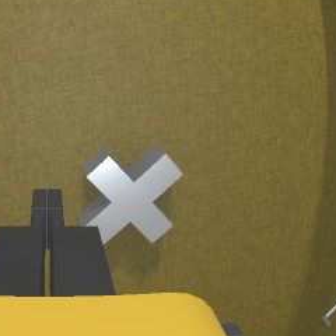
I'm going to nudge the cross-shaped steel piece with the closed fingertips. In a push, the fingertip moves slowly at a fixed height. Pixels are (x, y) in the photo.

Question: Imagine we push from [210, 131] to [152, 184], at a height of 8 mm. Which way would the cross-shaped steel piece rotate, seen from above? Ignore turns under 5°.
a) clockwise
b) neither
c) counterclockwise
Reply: a
